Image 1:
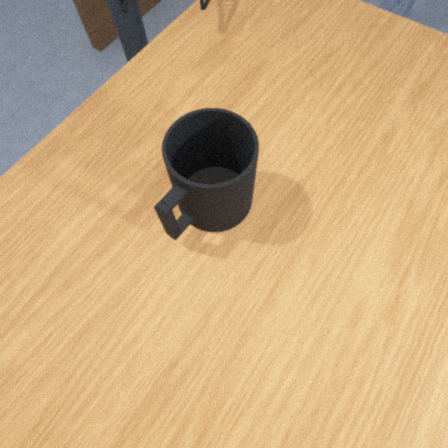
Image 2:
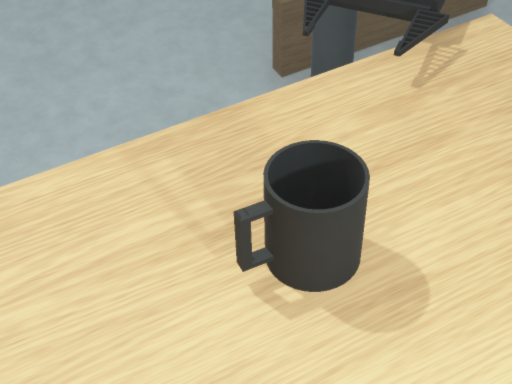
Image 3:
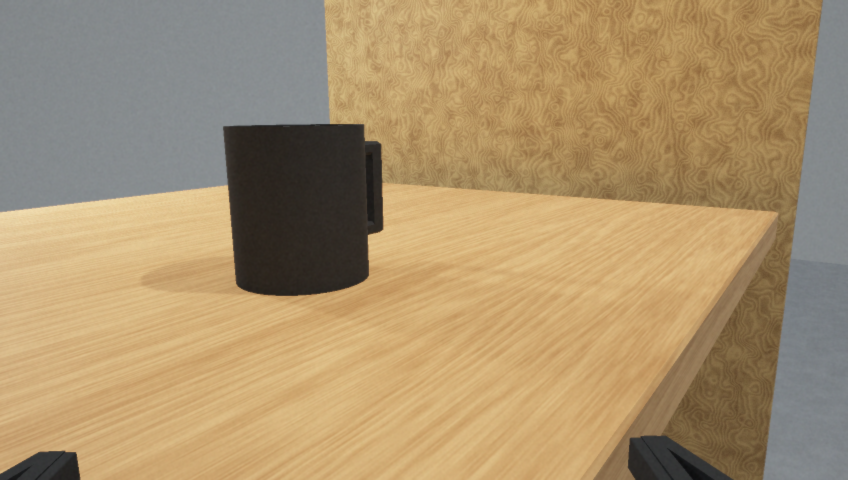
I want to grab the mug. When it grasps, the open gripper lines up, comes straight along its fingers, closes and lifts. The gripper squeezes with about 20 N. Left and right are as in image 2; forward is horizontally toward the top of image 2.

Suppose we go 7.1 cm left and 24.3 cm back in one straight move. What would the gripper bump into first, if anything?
The mug
